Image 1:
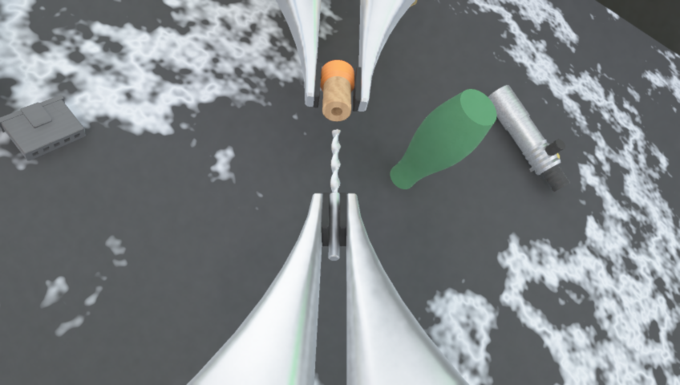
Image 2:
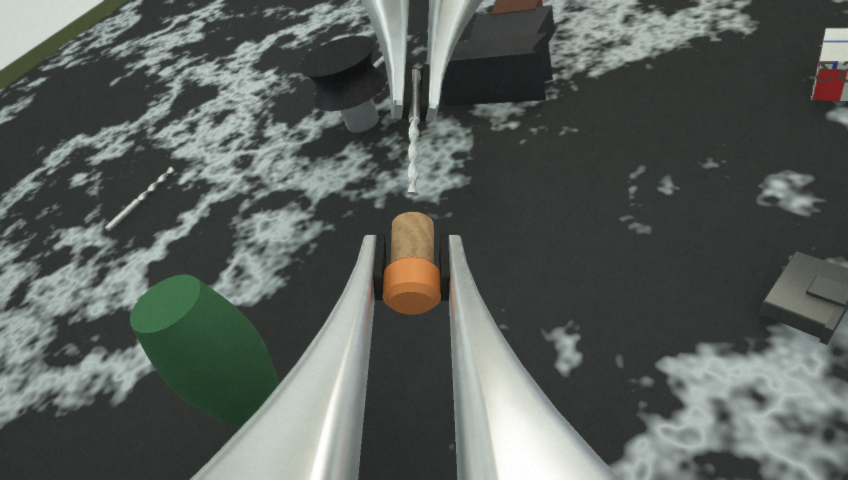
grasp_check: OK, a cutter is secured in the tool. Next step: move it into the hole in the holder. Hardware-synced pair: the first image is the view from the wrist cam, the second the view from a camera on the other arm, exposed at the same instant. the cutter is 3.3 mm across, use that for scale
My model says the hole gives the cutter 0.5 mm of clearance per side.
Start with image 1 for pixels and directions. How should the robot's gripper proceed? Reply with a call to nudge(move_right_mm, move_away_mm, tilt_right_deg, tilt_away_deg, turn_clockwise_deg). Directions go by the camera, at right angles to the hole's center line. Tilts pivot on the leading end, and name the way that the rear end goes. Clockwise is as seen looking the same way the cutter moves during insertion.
nudge(0.0, 0.0, 0, 0, 0)
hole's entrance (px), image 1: (336, 111)
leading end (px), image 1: (336, 131)
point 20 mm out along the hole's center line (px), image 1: (336, 150)
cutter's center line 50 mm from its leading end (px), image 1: (334, 249)
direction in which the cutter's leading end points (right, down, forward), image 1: [0.01, -0.79, 0.61]
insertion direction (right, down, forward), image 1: [0.01, -0.79, 0.61]
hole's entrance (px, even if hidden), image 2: (412, 224)
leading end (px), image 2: (413, 193)
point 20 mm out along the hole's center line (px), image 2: (413, 168)
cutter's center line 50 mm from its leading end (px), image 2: (415, 78)
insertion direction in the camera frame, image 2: [0.00, 0.80, -0.59]
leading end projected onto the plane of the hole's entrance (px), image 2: (412, 224)
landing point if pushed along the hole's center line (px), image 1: (336, 111)
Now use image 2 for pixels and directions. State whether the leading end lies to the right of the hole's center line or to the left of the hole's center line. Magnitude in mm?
0.0 mm
